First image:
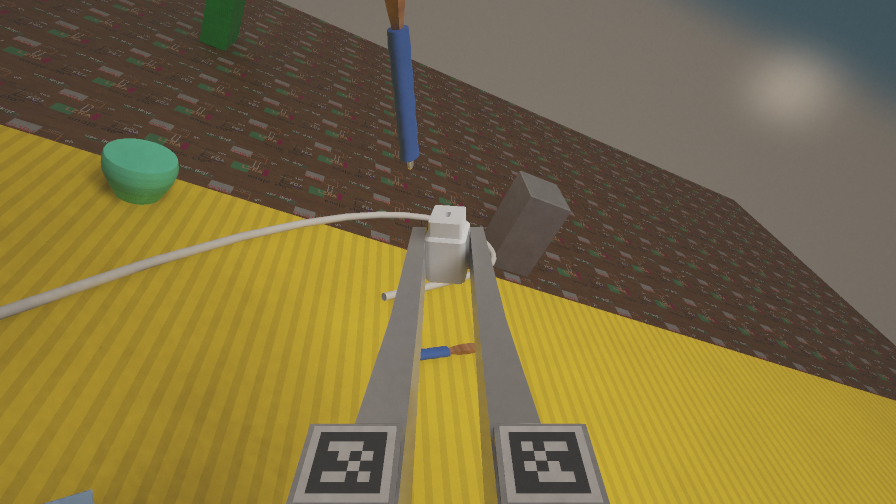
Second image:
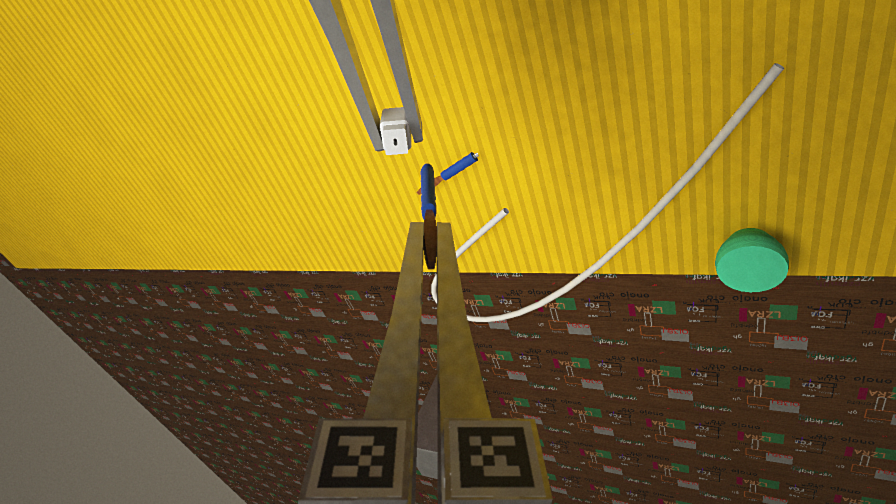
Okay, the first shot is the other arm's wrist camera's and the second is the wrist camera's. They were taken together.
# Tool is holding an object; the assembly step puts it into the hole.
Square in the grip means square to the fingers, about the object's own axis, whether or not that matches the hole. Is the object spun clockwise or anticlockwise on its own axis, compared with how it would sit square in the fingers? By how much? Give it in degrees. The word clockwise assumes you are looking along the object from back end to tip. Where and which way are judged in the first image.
Unclear from this view: somewhere between 23° clockwise and 11° anticlockwise. I'd look again from closer, or from another side.

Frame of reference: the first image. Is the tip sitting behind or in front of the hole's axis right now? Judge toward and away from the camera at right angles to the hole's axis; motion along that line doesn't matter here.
Behind

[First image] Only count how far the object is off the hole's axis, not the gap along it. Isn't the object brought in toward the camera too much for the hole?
No

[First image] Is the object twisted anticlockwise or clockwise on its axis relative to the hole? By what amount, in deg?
Hard to tell from this view: probably between 29° clockwise and 6° anticlockwise. I'd look again from closer, or from another side.

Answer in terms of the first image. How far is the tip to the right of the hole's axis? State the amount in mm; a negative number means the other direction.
-12.3

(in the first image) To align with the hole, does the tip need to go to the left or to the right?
Right

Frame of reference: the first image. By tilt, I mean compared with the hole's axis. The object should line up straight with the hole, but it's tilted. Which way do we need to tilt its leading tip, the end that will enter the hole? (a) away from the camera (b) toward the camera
b

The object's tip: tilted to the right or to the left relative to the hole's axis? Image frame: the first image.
Right

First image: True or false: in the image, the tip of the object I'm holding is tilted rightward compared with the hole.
True

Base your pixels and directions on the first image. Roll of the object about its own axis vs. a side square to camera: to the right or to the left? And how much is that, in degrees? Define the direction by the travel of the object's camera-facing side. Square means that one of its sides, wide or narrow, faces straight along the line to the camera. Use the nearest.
Hard to tell from this view: probably between 29° left and 17° right. I'd look again from closer, or from another side.
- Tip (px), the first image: [410, 167]
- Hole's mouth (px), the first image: [447, 214]
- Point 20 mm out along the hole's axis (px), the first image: [447, 159]
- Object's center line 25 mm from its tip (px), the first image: [404, 97]
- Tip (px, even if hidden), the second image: [427, 169]
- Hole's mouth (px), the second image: [395, 142]
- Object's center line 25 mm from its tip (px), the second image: [428, 191]
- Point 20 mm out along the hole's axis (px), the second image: [393, 161]
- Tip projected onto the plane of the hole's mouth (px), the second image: [426, 157]
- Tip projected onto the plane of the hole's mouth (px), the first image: [412, 199]
